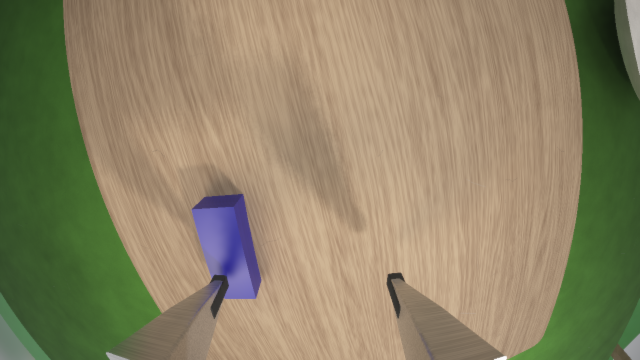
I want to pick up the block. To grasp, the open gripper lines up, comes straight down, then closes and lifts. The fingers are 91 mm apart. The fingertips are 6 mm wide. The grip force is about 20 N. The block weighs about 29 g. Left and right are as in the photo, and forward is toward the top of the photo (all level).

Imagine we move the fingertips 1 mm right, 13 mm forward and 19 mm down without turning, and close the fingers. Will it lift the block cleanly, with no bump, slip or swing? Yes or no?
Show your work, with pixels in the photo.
Open fingertips: (235, 246) and (384, 243)
Their height above the table: 6 mm
Way in: a finger hits the block at (229, 263).
Answer: No

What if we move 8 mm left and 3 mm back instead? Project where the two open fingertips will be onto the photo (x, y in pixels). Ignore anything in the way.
(216, 283) and (372, 284)

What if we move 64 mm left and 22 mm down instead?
(154, 253) and (277, 259)
